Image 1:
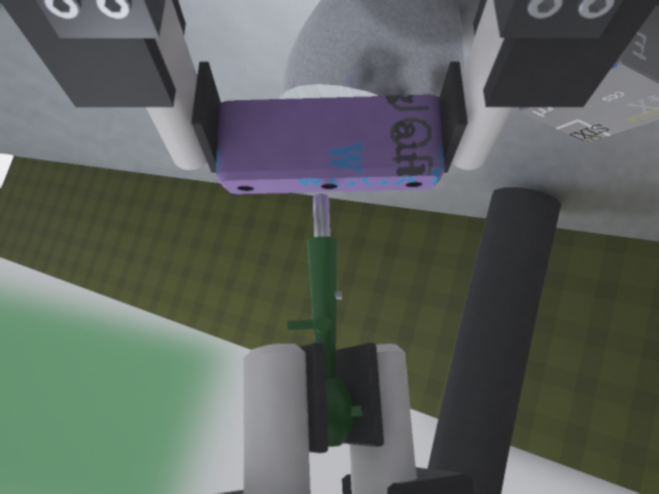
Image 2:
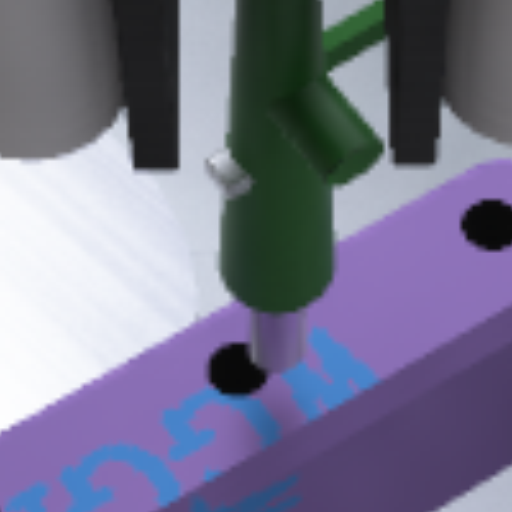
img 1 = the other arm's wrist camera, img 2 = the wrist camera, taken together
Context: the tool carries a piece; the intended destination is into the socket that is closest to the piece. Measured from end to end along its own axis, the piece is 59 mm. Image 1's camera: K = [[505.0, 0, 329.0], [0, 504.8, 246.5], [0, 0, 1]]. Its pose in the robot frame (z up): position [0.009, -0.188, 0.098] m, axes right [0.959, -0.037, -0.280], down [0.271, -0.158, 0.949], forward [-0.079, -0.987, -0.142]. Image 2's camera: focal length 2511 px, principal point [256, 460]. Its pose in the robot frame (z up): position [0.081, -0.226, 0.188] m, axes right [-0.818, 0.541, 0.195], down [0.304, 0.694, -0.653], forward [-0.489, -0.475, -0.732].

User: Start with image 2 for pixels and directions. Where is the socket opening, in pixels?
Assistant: [238, 369]

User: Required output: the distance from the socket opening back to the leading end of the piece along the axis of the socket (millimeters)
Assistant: 3

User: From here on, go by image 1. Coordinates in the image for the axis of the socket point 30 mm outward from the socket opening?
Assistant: [330, 302]

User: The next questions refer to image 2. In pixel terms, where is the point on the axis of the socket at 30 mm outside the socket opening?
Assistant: [223, 100]

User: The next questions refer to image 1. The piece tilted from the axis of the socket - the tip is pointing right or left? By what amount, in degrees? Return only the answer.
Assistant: 1 degree left

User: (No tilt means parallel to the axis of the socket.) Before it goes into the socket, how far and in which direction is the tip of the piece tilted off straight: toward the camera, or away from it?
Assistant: 4° away from the camera

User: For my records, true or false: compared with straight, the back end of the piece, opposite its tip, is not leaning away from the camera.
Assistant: True

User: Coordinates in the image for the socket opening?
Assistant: [329, 186]

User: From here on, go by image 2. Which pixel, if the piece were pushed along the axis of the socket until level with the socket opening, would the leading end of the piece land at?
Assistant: [277, 374]

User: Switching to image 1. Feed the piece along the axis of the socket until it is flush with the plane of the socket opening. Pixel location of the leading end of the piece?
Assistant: [320, 184]

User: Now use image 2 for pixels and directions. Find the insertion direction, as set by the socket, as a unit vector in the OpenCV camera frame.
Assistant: [0.02, 0.50, 0.87]

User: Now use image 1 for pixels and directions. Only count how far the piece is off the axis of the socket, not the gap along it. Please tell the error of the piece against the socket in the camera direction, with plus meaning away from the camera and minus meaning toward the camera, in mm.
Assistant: -2 mm

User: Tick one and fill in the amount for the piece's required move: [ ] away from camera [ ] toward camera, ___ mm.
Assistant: Away from camera, 2 mm

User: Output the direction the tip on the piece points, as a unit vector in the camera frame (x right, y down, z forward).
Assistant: [-0.03, -0.96, 0.28]

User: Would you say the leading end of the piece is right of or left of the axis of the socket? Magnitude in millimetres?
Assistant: 2 mm left

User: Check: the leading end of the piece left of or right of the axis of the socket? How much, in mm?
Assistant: 2 mm left

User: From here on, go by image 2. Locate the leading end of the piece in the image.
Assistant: [276, 349]

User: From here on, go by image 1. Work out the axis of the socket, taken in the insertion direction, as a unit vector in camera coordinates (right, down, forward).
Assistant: [-0.01, -0.98, 0.21]

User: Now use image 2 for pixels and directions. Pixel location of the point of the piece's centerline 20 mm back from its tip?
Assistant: [277, 194]

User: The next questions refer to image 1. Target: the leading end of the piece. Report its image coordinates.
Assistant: [320, 196]
